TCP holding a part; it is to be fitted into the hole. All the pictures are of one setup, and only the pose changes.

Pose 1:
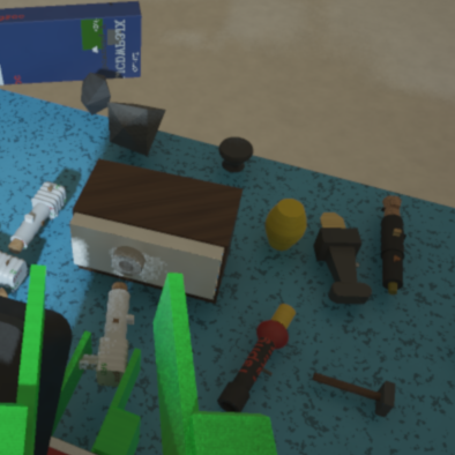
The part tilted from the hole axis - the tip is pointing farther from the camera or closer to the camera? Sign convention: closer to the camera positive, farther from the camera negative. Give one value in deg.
-6
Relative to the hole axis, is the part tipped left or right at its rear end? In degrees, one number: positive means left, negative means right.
-13
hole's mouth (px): (126, 266)

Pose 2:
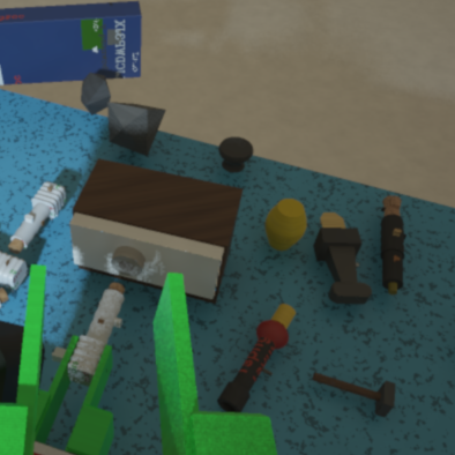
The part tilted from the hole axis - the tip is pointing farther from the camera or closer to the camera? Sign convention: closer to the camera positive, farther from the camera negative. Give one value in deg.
0
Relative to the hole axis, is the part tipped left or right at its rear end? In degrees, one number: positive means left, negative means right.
0
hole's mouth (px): (126, 266)
